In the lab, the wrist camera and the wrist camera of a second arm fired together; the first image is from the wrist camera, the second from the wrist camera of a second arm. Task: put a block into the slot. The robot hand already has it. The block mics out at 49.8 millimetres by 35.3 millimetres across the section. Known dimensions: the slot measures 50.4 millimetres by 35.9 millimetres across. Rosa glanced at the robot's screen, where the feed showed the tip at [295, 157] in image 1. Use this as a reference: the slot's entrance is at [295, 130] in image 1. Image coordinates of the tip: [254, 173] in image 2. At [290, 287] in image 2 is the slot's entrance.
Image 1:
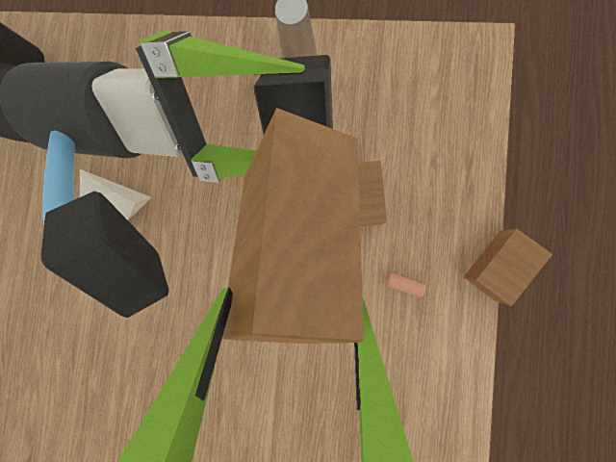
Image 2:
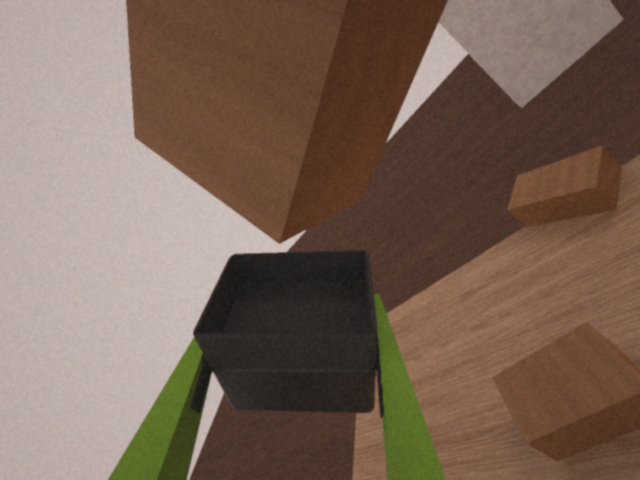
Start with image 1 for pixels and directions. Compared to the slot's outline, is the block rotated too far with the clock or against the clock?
with

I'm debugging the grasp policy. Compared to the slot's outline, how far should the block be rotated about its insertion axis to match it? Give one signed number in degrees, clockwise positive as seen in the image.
-32°
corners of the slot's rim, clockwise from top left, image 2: [232, 254], [365, 251], [373, 333], [195, 333]

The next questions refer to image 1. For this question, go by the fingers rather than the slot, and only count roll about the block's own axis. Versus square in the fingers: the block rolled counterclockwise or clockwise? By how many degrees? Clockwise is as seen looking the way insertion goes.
clockwise, 32°
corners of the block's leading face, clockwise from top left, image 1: [277, 108], [355, 137], [306, 190], [246, 173]

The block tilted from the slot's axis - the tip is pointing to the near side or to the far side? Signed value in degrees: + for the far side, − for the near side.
-20
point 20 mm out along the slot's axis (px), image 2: [280, 237]
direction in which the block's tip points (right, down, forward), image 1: [0.04, -0.92, 0.39]

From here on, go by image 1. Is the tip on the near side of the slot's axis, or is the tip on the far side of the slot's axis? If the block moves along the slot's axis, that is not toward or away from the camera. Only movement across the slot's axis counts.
near side

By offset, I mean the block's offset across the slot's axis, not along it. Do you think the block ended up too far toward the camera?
Yes
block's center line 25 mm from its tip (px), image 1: [291, 205]
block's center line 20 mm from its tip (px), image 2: [268, 95]

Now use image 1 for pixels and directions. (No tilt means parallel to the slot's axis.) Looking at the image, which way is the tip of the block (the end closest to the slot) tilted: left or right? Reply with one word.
left

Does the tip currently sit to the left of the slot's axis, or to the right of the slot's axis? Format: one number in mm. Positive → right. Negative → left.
+3
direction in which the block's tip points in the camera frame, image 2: [-0.29, 0.77, 0.56]
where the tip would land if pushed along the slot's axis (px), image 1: [303, 121]
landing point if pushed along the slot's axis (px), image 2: [277, 276]
